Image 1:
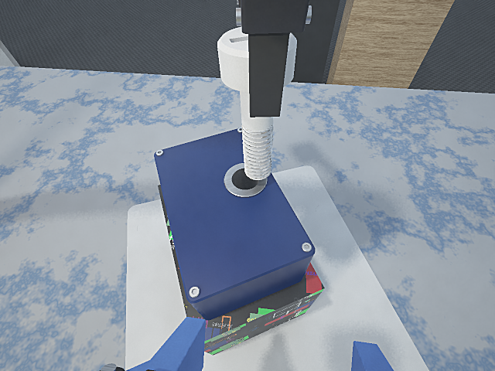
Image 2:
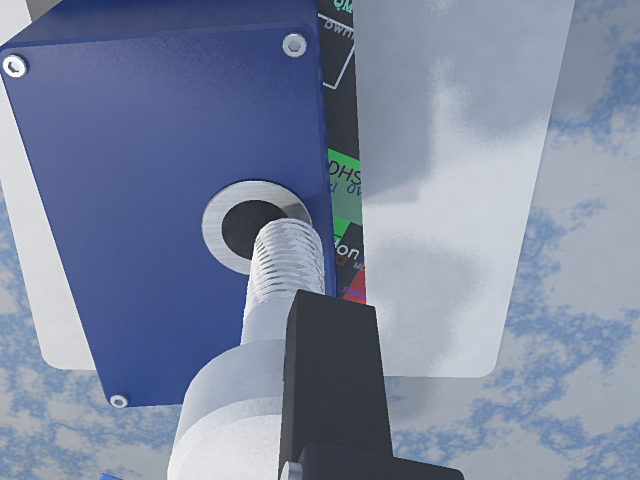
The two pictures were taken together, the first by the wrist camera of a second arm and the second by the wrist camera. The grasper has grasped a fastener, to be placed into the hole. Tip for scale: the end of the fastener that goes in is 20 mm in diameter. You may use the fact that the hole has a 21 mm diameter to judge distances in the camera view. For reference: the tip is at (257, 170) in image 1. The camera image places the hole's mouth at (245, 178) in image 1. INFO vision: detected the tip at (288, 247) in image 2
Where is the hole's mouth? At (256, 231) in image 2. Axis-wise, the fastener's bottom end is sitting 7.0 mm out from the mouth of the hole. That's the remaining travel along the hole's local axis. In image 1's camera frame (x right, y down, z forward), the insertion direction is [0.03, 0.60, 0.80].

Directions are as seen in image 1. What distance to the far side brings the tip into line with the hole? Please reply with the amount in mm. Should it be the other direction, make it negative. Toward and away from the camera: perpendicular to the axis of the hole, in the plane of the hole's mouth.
-1.4

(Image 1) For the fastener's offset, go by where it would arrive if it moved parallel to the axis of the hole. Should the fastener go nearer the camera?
Yes

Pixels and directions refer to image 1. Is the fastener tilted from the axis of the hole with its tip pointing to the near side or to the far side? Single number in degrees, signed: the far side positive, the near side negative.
-4.8

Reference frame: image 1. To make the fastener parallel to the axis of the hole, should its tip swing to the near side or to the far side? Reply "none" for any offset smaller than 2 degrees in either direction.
far side

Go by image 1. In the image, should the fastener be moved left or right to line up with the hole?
Left
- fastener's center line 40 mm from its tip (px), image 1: (257, 125)
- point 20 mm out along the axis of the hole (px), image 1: (244, 160)
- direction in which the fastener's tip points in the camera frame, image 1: [0.04, 0.66, 0.75]
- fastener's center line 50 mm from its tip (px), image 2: (283, 352)
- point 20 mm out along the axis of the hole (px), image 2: (251, 269)
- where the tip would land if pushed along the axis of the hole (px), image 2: (289, 235)
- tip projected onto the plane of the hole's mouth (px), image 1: (257, 176)

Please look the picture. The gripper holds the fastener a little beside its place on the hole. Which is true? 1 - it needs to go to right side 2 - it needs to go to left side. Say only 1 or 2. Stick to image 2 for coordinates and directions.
2

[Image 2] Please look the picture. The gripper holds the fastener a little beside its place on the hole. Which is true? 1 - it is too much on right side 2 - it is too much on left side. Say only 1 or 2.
1
